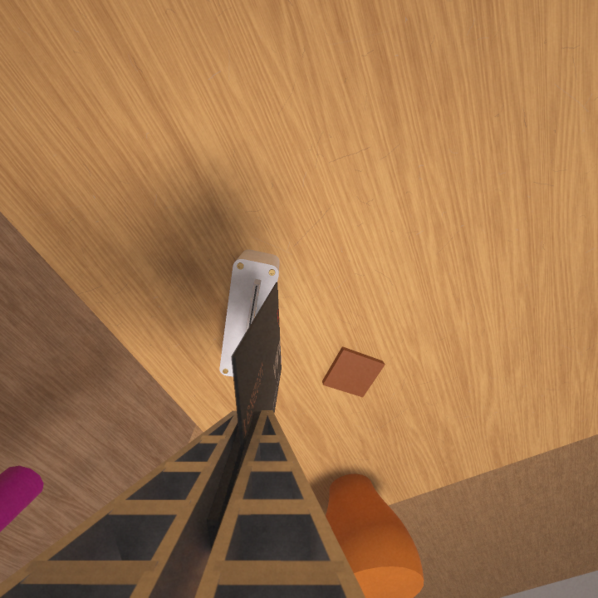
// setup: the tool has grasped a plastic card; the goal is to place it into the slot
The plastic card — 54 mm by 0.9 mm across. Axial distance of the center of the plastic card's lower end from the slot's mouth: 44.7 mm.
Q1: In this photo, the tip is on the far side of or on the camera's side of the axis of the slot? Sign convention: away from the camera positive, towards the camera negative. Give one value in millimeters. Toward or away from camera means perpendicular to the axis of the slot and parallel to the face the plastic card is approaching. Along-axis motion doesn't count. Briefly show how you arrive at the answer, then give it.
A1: Tip at [278, 327], slot at [251, 317]
Gap along the axis ≈ 44.7 mm
Pushed straight in, it lands at [279, 298]
Its miss has a component of 23.4 px towards the camera
Scale that way ≈ 1.18 px/mm
Offset = 23.4 / 1.18 = 19.8 mm
Answer: -19.8
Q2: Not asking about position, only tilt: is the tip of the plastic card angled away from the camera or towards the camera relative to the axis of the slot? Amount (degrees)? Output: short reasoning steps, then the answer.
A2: Tip at [278, 327]
50 mm back along its center line: [266, 375]
If it were straight, that would be at [276, 390]
The difference has a component of 12.3 px towards the camera
At about 2.08 px/mm, that's 12.3 / 2.08 = 5.9 mm
Its rear end leans asin(5.9 / 50) = 7° that way, so its tip points away from the camera
Answer: 7 degrees away
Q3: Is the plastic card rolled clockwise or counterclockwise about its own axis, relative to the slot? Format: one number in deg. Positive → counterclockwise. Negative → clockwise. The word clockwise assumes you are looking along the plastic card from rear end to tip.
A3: +14
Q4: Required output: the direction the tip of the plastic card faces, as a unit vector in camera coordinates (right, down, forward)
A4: [0.01, -0.25, 0.97]
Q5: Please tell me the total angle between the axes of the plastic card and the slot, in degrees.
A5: 9
